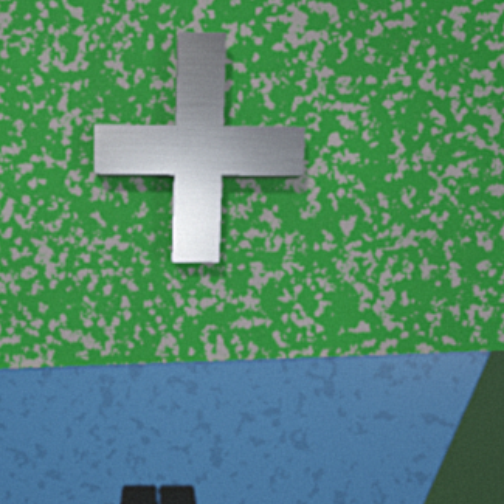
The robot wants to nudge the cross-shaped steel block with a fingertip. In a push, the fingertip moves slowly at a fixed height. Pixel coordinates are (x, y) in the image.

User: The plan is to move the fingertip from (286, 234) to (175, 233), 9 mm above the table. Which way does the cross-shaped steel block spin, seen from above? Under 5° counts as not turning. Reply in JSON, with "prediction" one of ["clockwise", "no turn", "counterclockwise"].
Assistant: {"prediction": "clockwise"}
